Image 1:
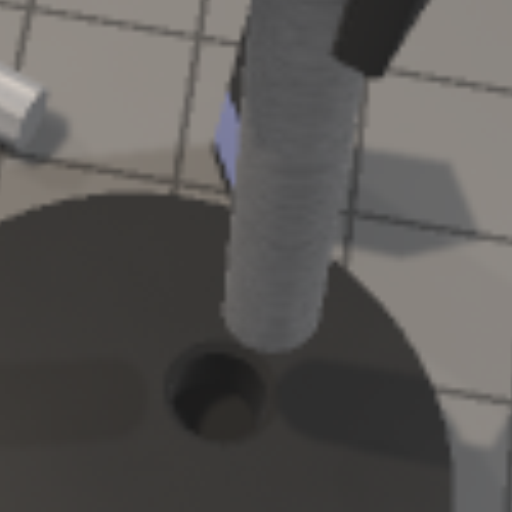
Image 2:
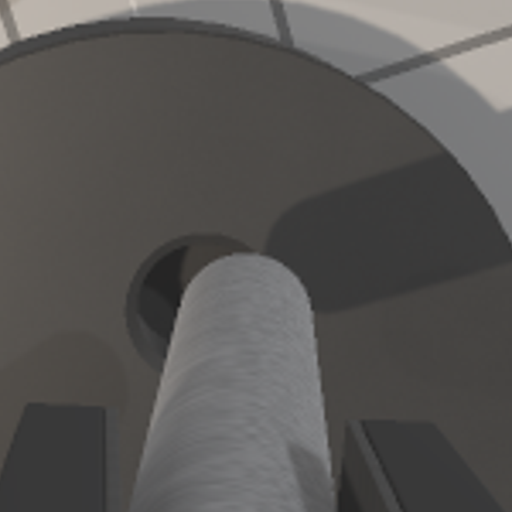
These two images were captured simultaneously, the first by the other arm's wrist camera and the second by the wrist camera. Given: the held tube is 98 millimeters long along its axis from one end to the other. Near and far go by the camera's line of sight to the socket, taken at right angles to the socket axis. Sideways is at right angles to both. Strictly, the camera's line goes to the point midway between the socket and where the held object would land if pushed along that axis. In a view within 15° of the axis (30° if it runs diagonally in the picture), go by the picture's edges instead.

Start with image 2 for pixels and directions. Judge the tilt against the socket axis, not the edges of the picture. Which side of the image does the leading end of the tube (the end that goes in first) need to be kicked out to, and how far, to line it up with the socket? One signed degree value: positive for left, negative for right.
8°
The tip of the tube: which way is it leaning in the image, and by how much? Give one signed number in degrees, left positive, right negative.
-8°
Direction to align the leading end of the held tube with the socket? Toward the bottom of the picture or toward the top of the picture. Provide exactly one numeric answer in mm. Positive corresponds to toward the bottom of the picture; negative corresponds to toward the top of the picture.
5.2
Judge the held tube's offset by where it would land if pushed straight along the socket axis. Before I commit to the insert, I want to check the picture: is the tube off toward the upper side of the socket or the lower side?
It's off toward the upper side in the picture.
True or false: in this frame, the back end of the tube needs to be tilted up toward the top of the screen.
False
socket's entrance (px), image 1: (221, 392)
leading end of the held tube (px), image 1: (271, 311)
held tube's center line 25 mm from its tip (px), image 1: (283, 223)
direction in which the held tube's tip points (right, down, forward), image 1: [0.05, 0.43, 0.90]
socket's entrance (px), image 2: (203, 310)
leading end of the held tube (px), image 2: (245, 319)
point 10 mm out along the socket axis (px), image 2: (210, 328)
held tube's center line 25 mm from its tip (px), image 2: (242, 368)
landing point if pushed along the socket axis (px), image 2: (222, 273)
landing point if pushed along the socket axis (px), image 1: (245, 377)
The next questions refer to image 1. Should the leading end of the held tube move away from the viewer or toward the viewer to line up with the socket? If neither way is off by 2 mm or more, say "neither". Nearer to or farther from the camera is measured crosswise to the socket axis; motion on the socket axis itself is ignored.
toward
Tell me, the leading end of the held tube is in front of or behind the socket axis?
behind
